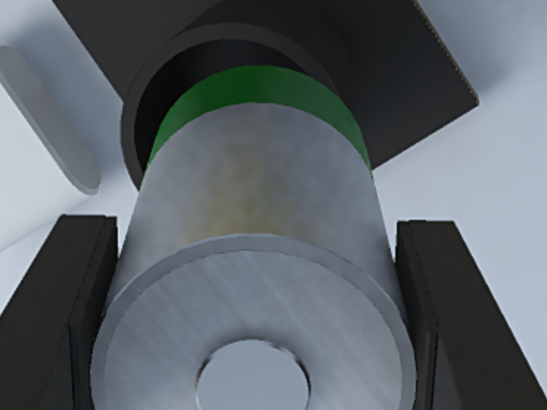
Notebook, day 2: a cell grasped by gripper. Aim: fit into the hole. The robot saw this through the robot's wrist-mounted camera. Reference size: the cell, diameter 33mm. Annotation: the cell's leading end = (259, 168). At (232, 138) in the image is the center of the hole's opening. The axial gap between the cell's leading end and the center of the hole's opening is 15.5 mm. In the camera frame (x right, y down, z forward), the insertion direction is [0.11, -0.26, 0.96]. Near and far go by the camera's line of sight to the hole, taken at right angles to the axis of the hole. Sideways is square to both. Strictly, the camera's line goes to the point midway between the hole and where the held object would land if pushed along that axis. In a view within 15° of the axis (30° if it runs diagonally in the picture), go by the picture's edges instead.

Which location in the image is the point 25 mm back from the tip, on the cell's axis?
(257, 236)
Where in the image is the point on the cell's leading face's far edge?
(214, 256)
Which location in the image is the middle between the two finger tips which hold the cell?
(256, 276)
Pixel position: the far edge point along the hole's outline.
(191, 222)
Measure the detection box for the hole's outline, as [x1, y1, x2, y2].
[134, 39, 332, 232]
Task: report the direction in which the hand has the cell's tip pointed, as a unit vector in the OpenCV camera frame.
[0.01, -0.35, 0.94]
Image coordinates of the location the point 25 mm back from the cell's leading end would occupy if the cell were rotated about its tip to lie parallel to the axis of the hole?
(237, 219)
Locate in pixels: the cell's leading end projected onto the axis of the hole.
(218, 162)
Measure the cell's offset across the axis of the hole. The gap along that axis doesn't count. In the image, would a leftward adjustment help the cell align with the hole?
Yes
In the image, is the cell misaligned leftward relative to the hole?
No
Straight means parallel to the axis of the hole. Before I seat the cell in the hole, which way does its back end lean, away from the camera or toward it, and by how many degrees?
Away from the camera, by 2 degrees.
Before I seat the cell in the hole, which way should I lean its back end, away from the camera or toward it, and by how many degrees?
Toward the camera, by 2 degrees.
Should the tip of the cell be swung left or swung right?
It should be swung right.
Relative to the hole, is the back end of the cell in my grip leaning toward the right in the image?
Yes
